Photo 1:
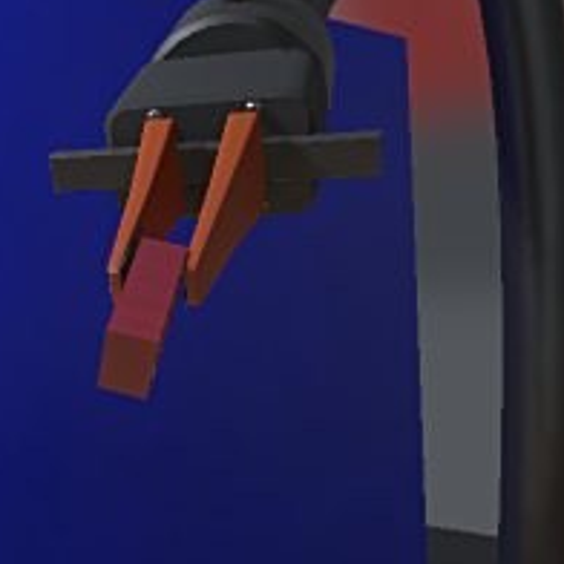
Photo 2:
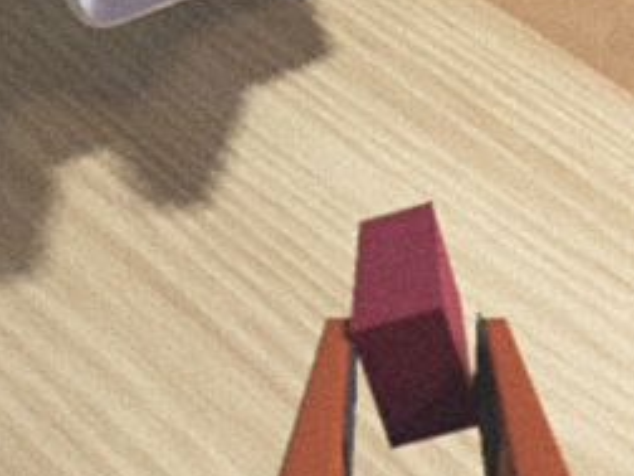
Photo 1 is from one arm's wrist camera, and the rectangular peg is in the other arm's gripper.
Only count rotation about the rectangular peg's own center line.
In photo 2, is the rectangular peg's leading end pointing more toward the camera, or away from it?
Away

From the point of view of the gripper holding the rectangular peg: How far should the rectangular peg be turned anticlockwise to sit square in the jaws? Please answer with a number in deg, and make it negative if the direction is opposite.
-17

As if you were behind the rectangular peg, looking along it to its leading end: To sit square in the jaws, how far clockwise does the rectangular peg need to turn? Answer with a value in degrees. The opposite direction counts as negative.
17

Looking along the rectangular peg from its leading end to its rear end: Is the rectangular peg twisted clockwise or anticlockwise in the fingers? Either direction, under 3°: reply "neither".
Clockwise
